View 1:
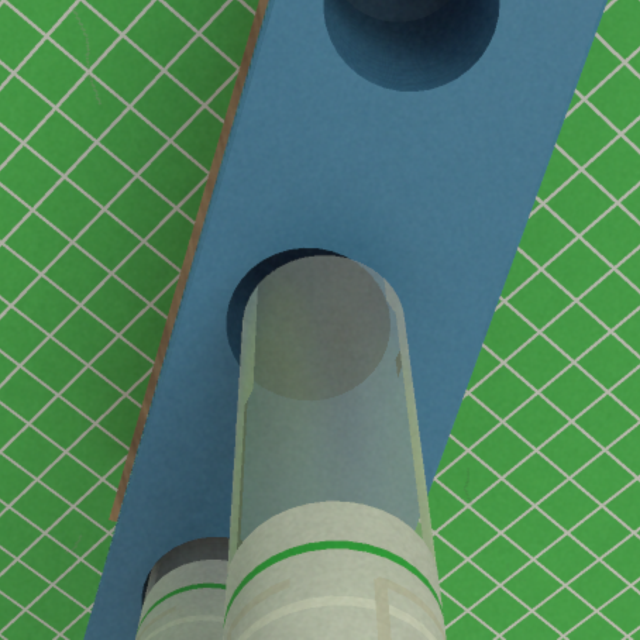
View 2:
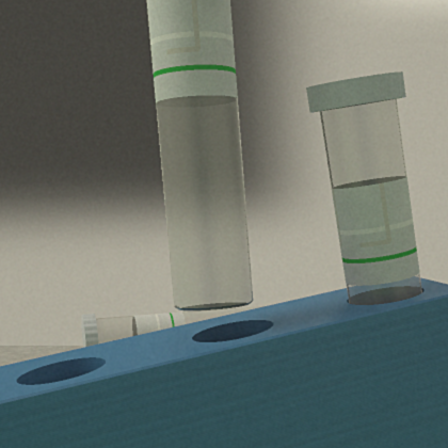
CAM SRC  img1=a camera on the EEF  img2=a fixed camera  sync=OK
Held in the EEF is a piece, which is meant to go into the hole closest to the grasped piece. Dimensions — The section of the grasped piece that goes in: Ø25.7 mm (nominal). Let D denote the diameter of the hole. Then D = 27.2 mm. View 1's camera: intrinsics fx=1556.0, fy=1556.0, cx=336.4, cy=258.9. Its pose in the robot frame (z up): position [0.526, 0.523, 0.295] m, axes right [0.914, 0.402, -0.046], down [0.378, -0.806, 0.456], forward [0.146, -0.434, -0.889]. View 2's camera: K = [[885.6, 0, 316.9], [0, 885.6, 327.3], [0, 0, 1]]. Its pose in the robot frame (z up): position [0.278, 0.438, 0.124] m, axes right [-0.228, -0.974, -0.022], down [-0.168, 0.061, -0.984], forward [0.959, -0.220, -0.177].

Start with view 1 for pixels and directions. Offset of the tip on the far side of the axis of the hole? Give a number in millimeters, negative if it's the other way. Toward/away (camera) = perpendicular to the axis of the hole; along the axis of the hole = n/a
-3.8

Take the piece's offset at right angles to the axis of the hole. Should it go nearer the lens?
No

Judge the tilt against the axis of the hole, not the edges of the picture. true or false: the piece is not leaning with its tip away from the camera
true

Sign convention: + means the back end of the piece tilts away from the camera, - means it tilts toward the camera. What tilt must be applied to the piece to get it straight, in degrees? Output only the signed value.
-7.5

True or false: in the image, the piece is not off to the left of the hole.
True

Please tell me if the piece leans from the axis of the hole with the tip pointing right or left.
left

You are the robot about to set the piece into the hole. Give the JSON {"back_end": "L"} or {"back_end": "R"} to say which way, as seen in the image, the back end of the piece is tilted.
{"back_end": "R"}
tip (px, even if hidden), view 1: (323, 324)
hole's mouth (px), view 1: (308, 325)
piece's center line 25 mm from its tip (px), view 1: (326, 409)
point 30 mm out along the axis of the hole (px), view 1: (303, 401)
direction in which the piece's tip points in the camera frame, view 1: [-0.02, -0.45, 0.89]
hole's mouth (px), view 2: (232, 330)
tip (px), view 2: (214, 306)
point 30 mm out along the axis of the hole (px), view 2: (216, 240)
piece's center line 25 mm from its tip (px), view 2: (207, 229)
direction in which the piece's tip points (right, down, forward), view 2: [0.07, 0.99, 0.12]
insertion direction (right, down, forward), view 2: [0.16, 0.96, 0.22]
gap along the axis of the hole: 9.0 mm
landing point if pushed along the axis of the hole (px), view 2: (219, 332)
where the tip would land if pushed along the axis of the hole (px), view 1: (324, 304)

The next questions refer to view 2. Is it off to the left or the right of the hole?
left

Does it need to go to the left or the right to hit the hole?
right
